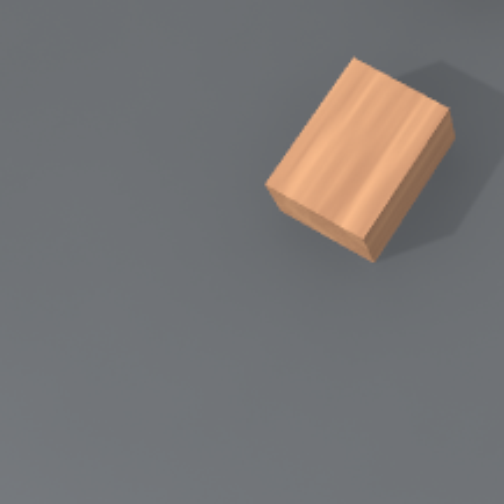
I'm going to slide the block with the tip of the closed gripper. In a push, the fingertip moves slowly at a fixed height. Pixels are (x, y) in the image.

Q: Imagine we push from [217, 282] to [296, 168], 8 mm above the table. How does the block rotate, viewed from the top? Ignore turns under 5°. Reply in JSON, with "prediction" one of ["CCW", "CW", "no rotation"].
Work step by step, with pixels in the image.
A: In the image, it goes mostly up.
The center of mass is at [363, 160].
The push's line passes left of the center of mass.
Pushing up, left of the center of mass, turns it clockwise.
Answer: {"prediction": "CW"}
